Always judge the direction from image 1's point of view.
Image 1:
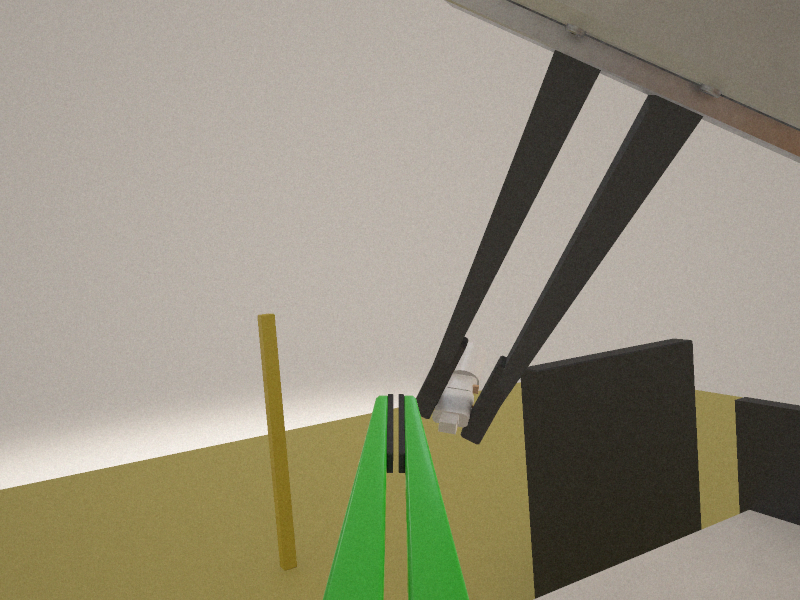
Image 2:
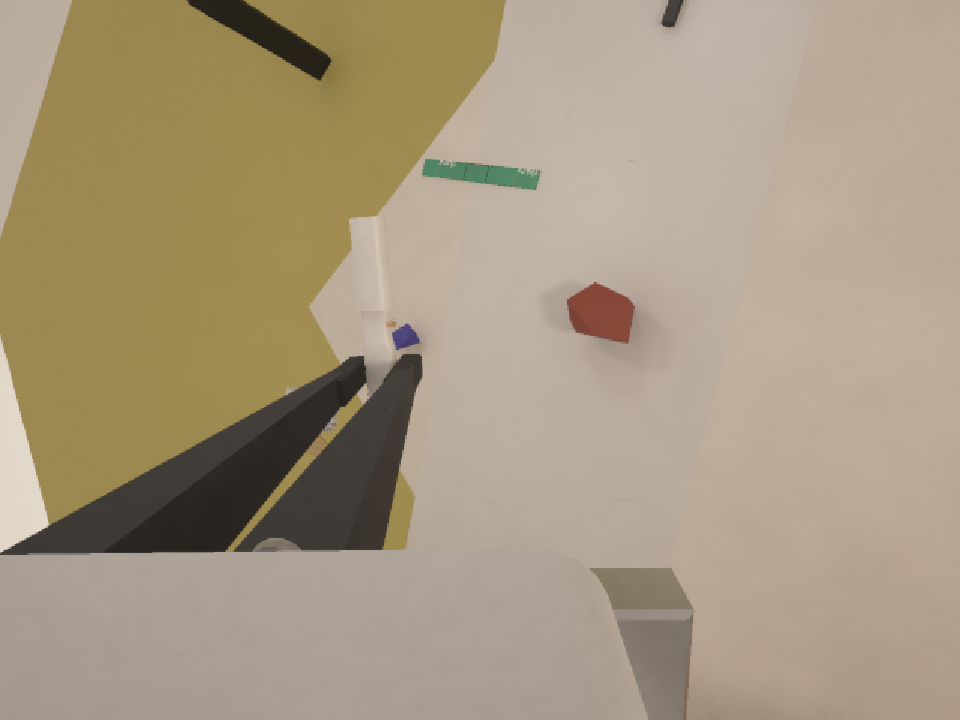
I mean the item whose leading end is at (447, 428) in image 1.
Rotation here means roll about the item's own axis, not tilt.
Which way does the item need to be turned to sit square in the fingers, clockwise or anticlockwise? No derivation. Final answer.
Clockwise
